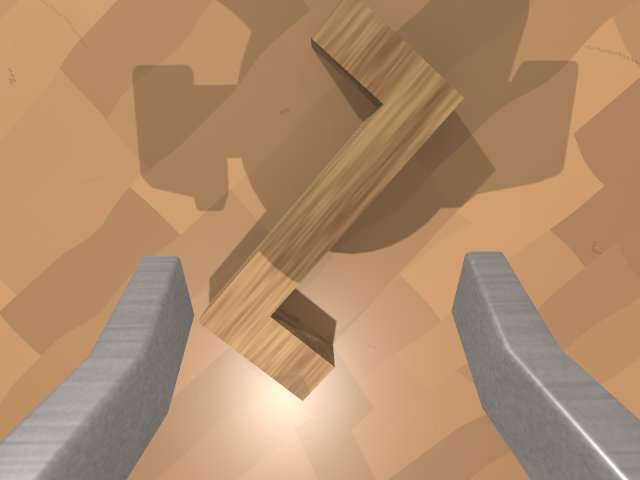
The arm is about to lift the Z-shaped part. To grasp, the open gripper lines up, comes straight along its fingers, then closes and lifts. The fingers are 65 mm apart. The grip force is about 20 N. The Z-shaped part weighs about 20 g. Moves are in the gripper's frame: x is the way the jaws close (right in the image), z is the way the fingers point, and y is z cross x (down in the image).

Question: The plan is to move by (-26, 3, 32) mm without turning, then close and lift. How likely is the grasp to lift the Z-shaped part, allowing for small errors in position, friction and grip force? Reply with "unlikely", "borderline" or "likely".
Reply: unlikely

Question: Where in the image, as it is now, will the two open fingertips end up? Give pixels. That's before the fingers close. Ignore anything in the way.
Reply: (126, 222) and (344, 219)

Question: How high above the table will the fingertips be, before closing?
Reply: 9 mm
